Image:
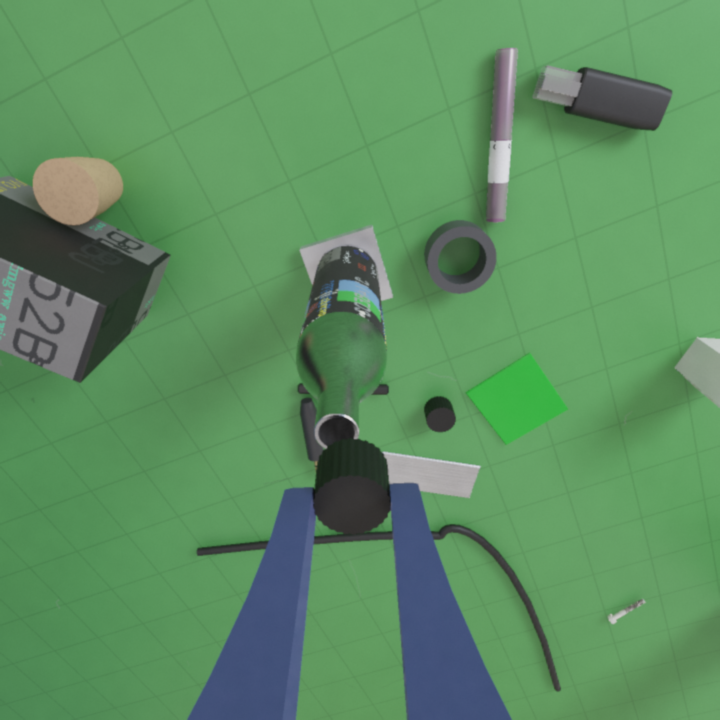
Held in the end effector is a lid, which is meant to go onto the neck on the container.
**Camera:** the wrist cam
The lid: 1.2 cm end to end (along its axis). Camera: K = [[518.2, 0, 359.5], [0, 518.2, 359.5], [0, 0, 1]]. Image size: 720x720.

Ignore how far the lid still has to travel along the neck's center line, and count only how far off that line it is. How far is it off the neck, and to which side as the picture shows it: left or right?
4.0 mm to the right
